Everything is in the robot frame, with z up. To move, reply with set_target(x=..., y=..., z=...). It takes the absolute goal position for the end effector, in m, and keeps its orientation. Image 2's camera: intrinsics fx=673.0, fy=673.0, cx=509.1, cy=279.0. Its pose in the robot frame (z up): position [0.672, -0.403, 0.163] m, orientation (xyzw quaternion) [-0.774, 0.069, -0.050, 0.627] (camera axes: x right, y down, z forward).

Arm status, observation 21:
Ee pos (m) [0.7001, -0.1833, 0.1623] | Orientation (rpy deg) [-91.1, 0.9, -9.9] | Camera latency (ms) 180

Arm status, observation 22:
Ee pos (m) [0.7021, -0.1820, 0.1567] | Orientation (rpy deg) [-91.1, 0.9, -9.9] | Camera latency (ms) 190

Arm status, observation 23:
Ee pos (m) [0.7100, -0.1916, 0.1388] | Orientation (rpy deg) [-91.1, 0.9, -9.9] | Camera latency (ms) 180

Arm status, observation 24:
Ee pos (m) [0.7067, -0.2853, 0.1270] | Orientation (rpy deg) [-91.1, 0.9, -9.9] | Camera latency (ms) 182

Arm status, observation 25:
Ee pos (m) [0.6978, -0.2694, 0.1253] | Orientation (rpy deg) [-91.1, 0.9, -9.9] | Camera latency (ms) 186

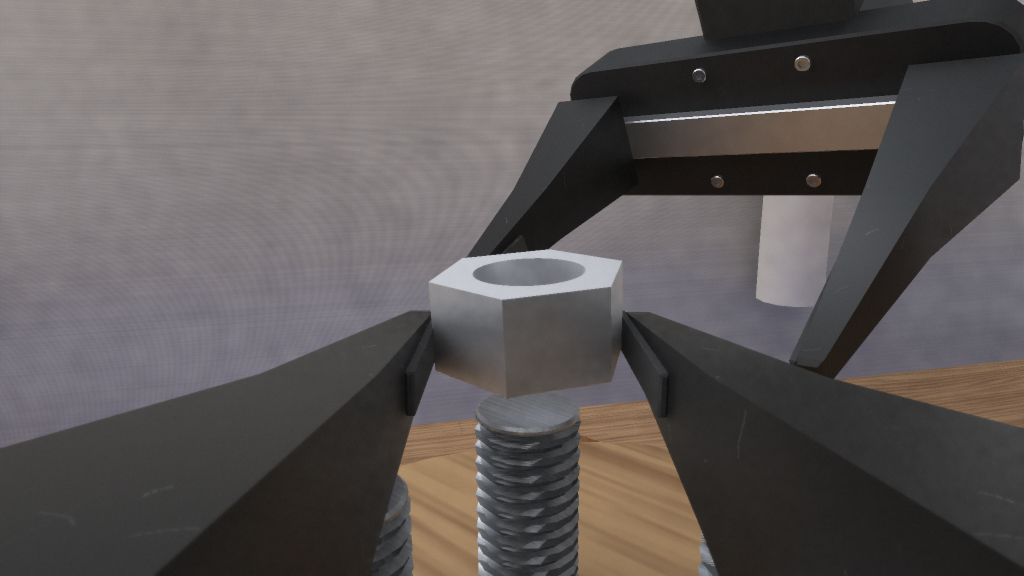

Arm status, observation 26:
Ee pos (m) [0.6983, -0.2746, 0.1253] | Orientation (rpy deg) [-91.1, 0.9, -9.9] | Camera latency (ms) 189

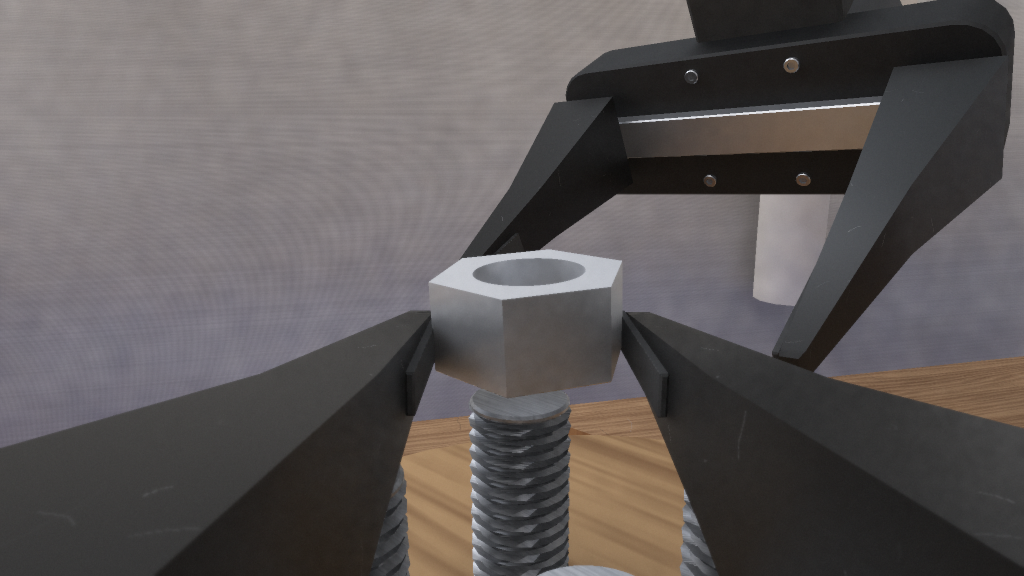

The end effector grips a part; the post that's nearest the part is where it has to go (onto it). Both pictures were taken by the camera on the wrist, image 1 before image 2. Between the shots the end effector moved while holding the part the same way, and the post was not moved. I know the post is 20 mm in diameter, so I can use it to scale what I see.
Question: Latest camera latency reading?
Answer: 189 ms
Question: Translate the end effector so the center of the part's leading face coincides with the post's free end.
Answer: set_target(x=0.6959, y=-0.2742, z=0.1174)
